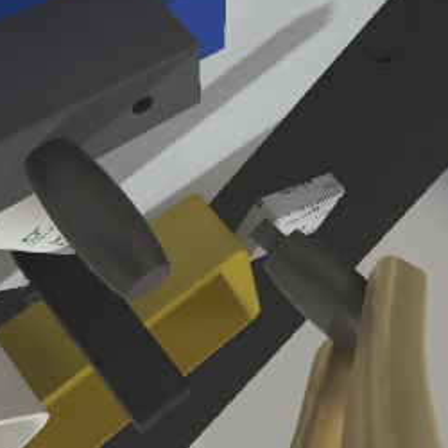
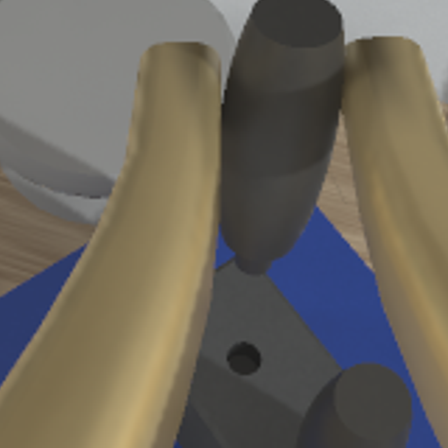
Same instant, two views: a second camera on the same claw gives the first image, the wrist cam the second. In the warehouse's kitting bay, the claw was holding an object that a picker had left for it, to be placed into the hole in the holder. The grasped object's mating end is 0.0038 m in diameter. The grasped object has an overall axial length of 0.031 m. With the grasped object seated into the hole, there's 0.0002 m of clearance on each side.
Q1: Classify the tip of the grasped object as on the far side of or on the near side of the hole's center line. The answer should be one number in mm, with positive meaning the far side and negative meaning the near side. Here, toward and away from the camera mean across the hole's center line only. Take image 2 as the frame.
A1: -1.0

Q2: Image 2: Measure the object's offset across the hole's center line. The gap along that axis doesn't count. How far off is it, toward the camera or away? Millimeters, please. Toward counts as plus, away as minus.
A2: +1.0 mm

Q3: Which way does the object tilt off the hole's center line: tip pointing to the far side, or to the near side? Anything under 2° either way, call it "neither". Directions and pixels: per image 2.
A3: near side

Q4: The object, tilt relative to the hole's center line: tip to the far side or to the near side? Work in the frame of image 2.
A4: near side
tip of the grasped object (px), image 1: (257, 226)
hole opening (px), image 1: (143, 105)
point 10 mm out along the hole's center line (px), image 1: (178, 146)
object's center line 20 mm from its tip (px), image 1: (353, 313)
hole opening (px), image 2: (244, 358)
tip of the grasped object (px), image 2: (253, 260)
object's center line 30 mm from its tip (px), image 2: (295, 29)
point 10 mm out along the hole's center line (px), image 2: (252, 328)
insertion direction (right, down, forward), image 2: [-0.02, 0.57, 0.82]
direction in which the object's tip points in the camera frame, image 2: [-0.05, 0.75, 0.66]
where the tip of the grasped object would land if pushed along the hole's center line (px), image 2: (229, 362)
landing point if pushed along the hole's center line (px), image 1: (145, 97)

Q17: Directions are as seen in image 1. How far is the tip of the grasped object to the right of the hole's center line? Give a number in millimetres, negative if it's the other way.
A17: 1.1

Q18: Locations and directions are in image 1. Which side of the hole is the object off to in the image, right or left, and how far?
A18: Right, 1.1 mm
